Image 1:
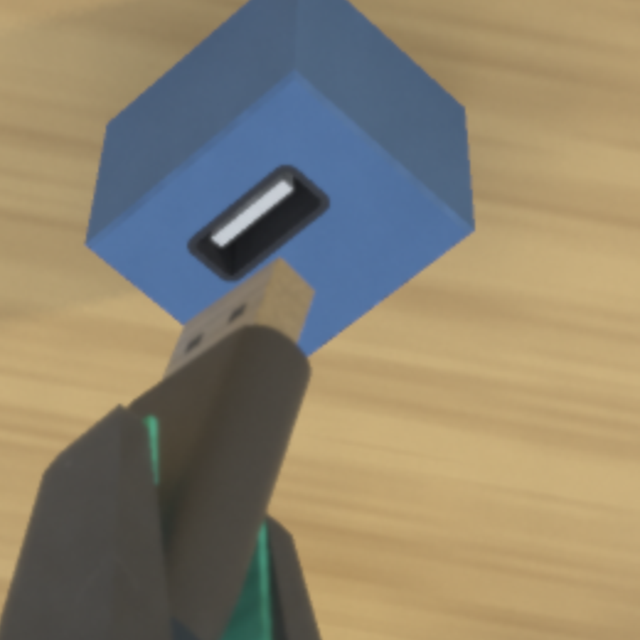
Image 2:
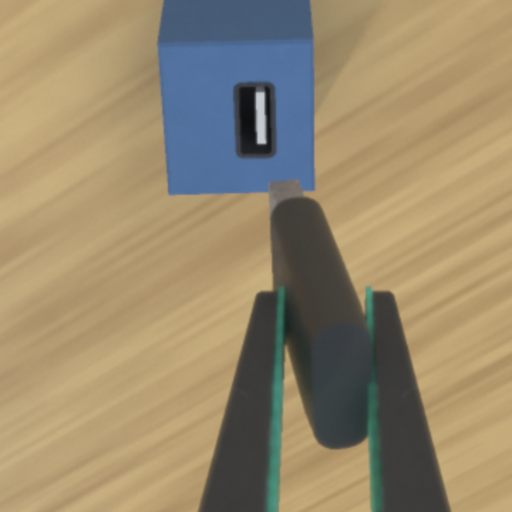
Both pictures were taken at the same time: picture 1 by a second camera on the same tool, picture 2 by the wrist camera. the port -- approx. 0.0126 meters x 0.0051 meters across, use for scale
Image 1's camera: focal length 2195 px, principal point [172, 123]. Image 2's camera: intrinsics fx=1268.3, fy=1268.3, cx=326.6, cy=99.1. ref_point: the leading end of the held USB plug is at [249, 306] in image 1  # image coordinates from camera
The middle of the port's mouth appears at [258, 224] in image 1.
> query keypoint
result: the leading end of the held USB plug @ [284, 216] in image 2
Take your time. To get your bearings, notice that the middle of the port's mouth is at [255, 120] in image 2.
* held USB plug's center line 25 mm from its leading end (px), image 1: [177, 495]
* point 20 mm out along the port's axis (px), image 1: [249, 352]
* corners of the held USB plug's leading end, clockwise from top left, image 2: [268, 181], [298, 178], [300, 250], [270, 253]
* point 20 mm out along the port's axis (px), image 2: [255, 187]
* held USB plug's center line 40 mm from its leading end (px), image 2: [334, 365]
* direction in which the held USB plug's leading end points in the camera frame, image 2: [-0.18, -0.36, 0.91]
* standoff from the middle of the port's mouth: 21.4 mm
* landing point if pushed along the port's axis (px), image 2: [281, 142]
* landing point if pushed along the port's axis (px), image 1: [258, 171]

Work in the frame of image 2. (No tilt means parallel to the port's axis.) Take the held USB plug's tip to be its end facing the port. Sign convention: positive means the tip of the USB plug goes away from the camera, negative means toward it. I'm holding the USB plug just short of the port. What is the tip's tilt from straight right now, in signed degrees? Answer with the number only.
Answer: 7

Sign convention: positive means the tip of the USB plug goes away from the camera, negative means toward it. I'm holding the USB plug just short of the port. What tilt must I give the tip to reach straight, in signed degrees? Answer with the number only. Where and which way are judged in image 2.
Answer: -7

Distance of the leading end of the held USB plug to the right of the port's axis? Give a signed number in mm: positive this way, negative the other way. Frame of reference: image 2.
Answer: 4.2

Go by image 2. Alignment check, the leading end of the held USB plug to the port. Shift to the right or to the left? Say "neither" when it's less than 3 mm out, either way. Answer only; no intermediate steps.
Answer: left

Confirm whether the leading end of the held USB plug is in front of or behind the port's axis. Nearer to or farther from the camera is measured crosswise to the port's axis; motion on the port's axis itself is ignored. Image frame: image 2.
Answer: behind

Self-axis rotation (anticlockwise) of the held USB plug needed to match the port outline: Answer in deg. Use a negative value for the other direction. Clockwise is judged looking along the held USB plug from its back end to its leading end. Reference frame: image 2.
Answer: 0

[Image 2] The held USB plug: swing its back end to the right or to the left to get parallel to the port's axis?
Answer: left

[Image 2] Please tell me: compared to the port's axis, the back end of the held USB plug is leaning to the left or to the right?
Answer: right

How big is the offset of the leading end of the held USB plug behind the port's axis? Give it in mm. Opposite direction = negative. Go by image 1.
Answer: -6.0

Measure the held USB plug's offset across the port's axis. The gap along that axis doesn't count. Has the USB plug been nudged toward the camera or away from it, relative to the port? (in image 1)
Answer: Toward it
